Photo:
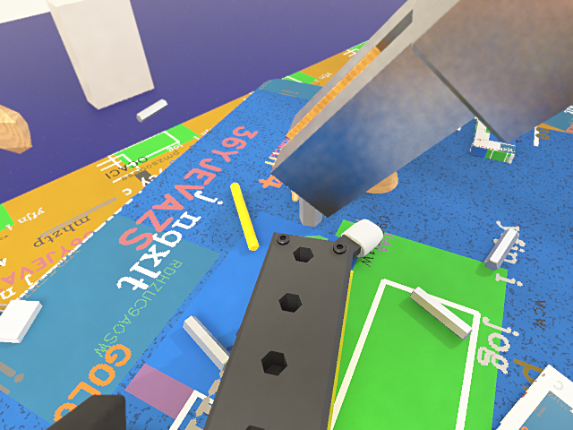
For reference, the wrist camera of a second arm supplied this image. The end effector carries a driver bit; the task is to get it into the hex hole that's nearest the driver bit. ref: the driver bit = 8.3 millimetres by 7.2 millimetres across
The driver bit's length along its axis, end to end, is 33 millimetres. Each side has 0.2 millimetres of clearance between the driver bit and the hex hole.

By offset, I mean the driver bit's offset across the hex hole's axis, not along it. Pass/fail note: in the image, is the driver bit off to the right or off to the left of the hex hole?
Off to the right
